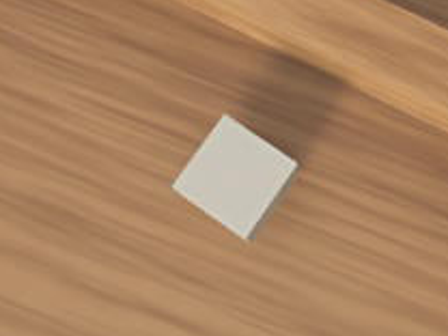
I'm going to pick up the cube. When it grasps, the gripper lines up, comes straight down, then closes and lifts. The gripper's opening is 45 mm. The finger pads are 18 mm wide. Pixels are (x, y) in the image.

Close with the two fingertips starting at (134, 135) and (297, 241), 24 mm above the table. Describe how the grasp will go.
The fingers miss it, and close on air.
